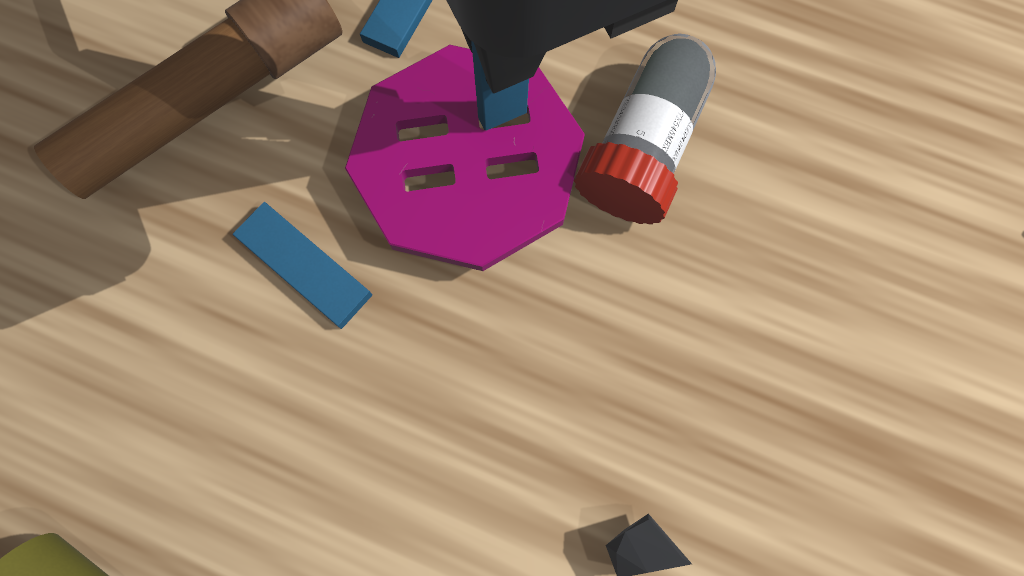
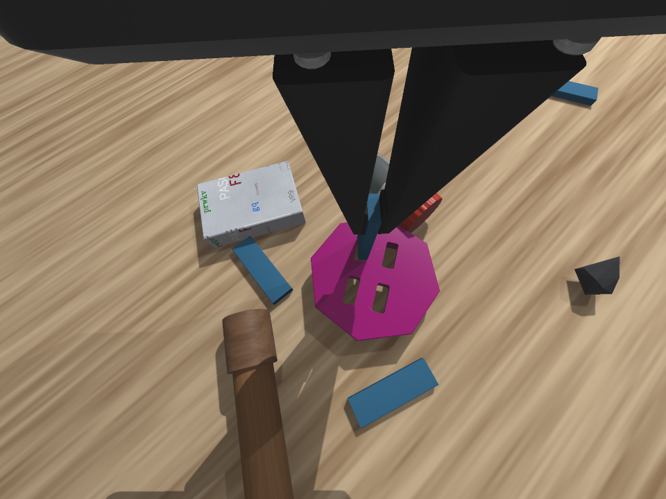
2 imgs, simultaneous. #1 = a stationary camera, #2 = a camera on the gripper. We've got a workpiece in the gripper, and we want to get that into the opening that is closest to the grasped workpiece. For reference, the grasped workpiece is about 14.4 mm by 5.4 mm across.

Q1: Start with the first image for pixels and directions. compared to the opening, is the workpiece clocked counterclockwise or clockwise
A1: counterclockwise
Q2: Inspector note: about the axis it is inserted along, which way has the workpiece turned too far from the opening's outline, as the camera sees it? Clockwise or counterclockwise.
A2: counterclockwise
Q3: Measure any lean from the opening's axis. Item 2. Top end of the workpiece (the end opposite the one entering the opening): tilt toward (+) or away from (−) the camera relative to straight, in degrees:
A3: 2°
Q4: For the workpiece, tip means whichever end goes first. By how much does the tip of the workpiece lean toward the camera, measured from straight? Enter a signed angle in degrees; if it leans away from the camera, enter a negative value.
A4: -2°
